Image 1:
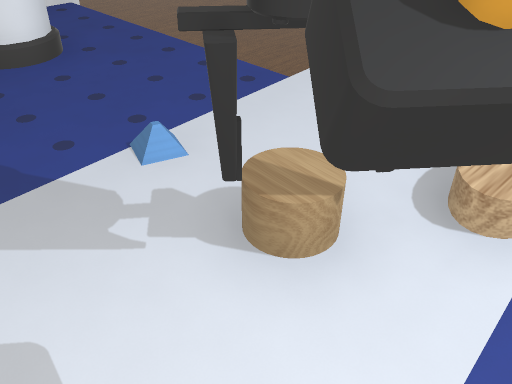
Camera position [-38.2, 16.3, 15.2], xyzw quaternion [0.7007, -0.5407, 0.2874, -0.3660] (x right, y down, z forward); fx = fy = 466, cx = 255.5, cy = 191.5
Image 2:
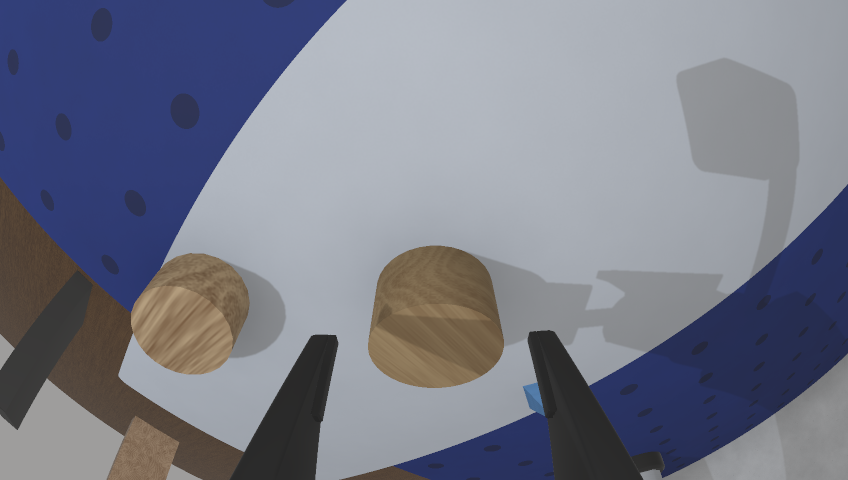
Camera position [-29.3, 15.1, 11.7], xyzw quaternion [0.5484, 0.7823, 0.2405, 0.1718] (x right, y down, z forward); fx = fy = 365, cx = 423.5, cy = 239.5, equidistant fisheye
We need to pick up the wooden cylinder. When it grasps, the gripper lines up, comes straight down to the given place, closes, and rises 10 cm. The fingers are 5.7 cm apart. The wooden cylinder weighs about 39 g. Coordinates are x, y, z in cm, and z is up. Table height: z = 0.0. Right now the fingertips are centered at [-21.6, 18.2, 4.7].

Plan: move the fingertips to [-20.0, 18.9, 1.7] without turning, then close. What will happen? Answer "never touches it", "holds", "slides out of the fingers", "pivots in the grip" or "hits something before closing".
holds

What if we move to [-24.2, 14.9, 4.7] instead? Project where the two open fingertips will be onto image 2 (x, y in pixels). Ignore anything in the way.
[235, 240] and [462, 235]

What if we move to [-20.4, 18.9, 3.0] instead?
[358, 325] and [518, 322]
